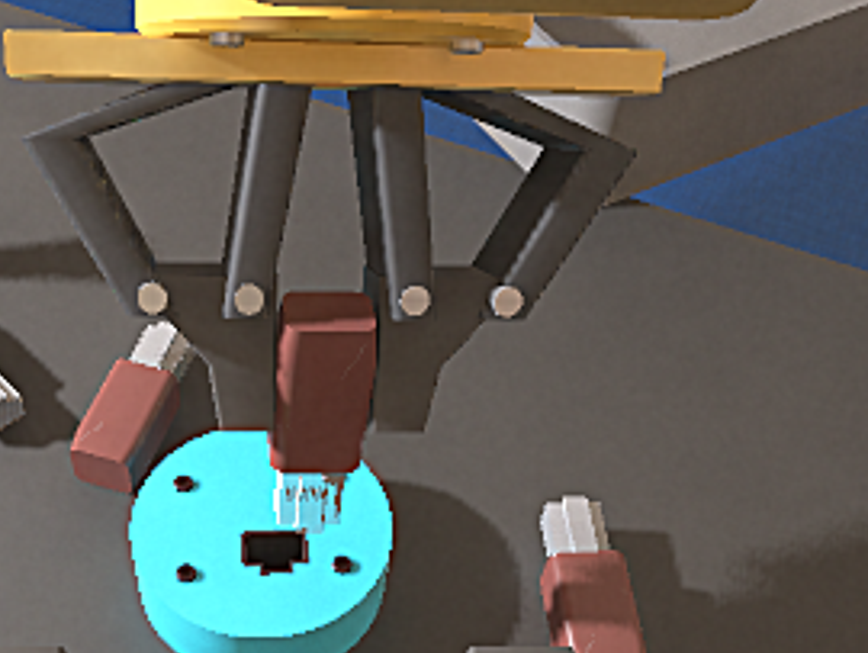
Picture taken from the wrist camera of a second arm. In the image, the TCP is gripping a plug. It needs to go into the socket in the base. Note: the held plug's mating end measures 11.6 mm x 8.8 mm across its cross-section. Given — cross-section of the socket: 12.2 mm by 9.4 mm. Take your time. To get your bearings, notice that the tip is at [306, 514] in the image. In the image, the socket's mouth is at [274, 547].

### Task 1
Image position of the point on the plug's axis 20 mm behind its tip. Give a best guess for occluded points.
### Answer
[315, 430]

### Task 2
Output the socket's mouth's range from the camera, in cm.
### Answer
22.5 cm

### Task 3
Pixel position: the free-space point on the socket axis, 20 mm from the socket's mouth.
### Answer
[274, 487]

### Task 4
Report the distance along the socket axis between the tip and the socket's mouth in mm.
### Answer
17.1 mm

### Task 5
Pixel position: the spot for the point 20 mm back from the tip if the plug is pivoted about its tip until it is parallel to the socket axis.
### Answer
[308, 445]

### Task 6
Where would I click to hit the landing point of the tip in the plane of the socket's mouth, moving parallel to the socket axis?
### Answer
[304, 564]

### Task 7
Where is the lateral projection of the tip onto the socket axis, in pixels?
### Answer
[274, 496]

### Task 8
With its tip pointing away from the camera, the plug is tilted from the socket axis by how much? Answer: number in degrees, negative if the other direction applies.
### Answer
-11

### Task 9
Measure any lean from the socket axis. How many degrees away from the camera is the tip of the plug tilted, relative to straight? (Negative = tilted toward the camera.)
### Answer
-11°

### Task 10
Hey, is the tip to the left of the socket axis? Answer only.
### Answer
no

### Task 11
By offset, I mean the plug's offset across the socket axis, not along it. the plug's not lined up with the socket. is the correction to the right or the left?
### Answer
to the left

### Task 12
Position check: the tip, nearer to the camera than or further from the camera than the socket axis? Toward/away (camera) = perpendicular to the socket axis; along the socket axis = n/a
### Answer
nearer

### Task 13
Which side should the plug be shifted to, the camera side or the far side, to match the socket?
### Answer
The far side, 4.1 mm.

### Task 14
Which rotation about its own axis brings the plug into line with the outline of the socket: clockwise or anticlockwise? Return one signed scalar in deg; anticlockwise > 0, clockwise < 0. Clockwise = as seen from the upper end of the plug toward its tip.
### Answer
0
